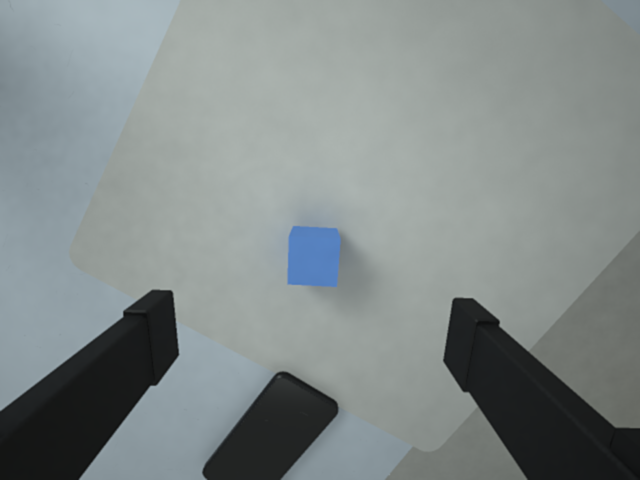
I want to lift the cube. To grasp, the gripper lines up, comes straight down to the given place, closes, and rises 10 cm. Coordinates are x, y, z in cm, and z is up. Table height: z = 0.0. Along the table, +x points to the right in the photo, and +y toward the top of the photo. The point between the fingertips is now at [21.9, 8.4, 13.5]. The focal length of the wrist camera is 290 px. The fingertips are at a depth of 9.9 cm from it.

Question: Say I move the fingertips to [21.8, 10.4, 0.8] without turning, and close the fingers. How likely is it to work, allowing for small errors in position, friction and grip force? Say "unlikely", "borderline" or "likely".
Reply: unlikely

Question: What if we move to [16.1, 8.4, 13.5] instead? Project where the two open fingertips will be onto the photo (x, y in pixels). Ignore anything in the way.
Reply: [5, 324] and [279, 331]

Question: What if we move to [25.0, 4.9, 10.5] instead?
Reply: [283, 357] and [477, 362]

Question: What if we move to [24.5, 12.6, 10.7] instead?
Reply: [264, 192] and [493, 199]
